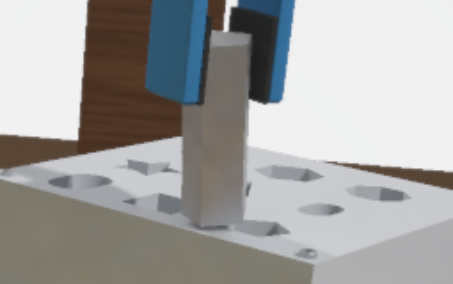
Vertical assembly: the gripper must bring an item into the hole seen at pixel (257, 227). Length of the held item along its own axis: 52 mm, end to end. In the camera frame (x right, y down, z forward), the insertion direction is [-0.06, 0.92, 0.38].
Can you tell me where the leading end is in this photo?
x=215, y=215
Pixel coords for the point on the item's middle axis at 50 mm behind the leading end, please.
x=219, y=45
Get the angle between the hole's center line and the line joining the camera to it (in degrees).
76 deg
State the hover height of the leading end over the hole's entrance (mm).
2.9 mm
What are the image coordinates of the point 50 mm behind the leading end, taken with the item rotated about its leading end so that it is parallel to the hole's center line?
x=235, y=42
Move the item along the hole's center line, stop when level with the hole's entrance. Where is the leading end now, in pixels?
x=214, y=224
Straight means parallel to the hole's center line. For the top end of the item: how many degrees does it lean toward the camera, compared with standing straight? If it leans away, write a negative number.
+7°
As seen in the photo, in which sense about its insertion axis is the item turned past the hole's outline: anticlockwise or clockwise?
clockwise
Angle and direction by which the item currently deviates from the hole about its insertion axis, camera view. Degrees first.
25° clockwise
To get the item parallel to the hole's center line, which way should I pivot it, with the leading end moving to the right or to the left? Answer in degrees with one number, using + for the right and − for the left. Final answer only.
-5
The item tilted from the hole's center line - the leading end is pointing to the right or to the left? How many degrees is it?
Right, 5 deg
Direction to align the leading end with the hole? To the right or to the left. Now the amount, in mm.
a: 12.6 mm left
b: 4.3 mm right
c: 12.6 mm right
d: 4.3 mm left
c
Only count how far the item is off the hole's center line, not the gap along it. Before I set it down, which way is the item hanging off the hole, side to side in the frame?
Left
